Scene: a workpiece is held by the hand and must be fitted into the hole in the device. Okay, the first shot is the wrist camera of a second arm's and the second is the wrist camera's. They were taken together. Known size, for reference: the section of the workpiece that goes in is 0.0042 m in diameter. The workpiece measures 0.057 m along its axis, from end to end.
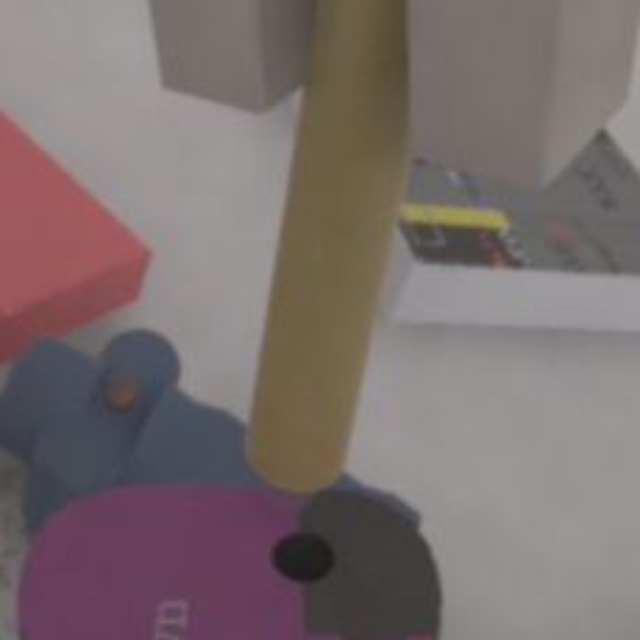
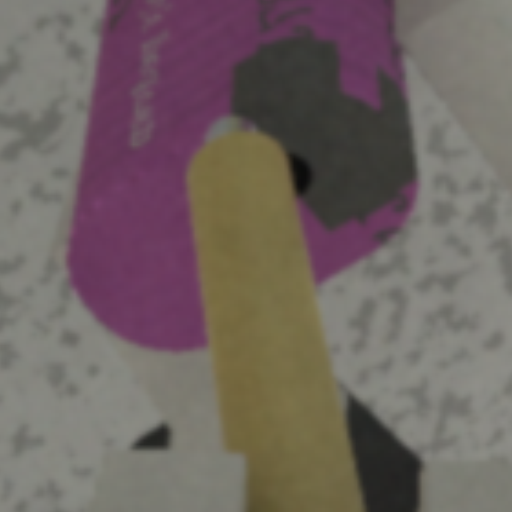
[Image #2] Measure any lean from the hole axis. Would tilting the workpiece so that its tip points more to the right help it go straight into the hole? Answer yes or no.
yes
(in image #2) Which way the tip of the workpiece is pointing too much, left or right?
It points too much to the left.
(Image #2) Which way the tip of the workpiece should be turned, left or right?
It should be turned to the right.
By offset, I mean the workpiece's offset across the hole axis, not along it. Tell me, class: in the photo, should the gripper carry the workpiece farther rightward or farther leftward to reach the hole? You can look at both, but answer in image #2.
It should carry it farther rightward.
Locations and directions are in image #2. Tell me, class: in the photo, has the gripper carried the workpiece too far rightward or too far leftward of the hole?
It has carried it too far leftward.
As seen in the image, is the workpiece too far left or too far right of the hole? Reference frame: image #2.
Too far left
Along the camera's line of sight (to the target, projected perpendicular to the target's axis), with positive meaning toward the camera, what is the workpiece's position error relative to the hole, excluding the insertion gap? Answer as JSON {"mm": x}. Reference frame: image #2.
{"mm": 4}
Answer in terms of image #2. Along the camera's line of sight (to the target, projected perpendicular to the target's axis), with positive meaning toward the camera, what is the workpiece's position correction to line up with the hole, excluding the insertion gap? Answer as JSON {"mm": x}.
{"mm": -4}
